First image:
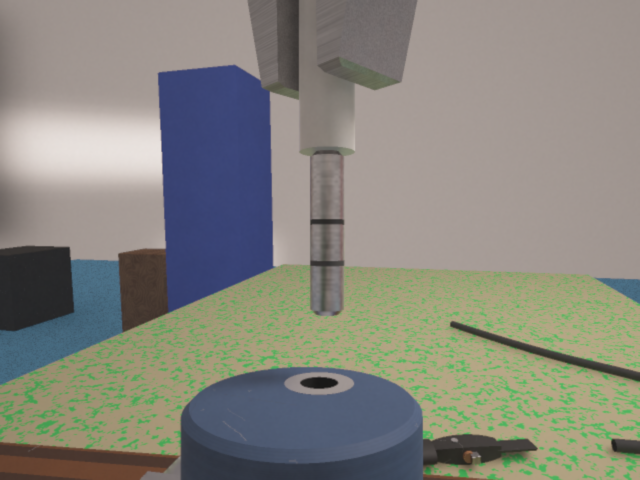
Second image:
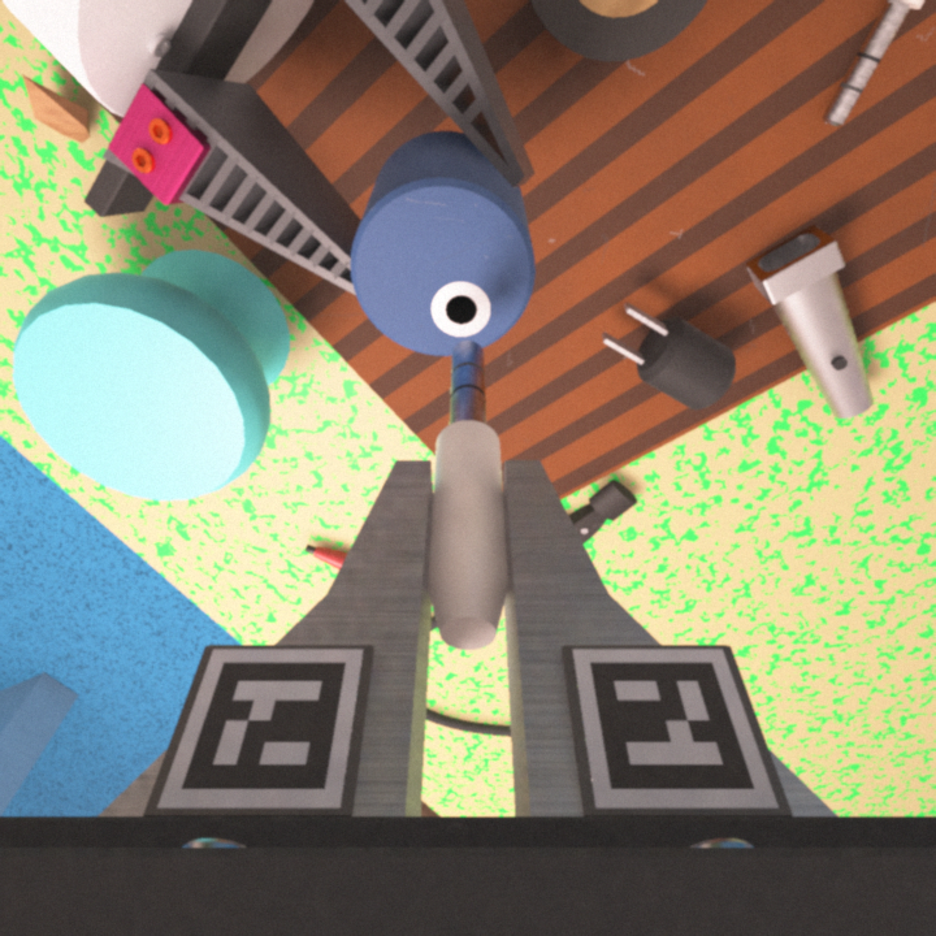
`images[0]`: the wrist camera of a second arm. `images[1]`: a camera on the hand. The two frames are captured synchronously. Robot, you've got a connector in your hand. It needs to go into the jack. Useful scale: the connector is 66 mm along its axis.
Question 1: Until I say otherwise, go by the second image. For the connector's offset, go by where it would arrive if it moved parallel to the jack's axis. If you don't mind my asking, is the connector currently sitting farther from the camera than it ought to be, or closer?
farther
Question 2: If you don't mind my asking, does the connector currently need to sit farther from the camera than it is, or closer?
closer
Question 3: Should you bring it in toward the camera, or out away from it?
In toward the camera
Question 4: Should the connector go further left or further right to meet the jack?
left
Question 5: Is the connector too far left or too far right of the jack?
right
